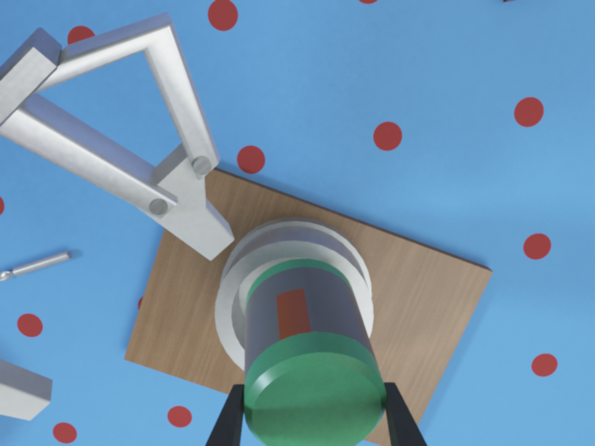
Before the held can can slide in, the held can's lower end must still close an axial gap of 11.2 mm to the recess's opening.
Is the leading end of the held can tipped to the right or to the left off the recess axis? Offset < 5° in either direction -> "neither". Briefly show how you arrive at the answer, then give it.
Leading end at (299, 302)
30 mm back along its center line: (309, 363)
If it were straight, that would be at (298, 343)
The difference has a component of 12.6 px to the right
At about 3.49 px/mm, that's 12.6 / 3.49 = 3.6 mm
Its rear end leans asin(3.6 / 30) = 7° that way, so its leading end points to the left
So: Left
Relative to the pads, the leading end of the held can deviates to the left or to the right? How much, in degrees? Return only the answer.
Left, 6°
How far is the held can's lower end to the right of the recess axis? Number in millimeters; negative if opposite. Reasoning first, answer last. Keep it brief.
Leading end at (299, 302), recess at (293, 317)
Gap along the axis ≈ 11.2 mm
Pushed straight in, it lands at (300, 290)
Its miss has a component of 5.0 px to the right
Scale that way ≈ 2.71 px/mm
Offset = 5.0 / 2.71 = 1.8 mm
So: 1.8
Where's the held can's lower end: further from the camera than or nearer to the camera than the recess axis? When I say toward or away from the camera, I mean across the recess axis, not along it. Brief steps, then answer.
Leading end at (299, 302), recess at (293, 317)
Gap along the axis ≈ 11.2 mm
Pushed straight in, it lands at (300, 290)
Its miss has a component of 27.2 px nearer to the camera
Scale that way ≈ 2.53 px/mm
Offset = 27.2 / 2.53 = 10.8 mm
So: Nearer
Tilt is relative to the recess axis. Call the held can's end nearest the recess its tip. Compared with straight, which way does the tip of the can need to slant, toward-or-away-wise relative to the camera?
Away from the camera
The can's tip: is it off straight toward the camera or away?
Toward, by 13°.
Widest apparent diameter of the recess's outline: 125 px
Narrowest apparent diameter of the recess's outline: 115 px
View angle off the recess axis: 24°
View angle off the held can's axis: 36°
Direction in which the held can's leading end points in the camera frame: [-0.09, -0.45, 0.89]
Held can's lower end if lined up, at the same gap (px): (292, 330)
